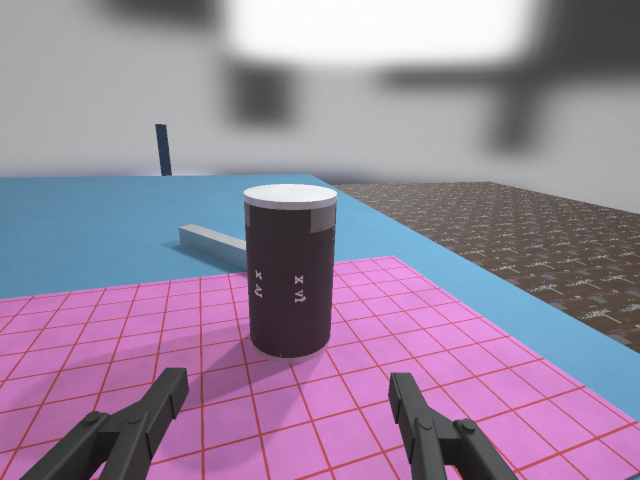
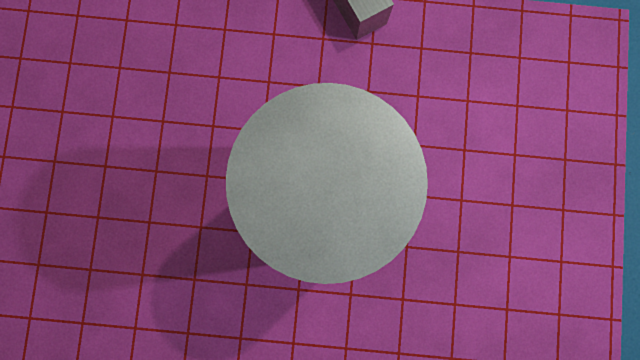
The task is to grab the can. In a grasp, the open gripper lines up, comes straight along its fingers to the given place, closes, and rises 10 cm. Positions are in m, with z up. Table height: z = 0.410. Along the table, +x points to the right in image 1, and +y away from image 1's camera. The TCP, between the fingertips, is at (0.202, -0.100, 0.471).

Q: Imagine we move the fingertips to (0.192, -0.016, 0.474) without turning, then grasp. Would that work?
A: No.

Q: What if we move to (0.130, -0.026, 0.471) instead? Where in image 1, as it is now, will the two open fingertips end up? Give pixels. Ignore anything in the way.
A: (120, 293) and (256, 296)

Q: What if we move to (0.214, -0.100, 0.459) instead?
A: (218, 401) and (413, 405)

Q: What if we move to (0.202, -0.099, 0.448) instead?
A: (193, 418) and (384, 422)

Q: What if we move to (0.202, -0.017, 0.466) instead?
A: (234, 296) and (364, 299)
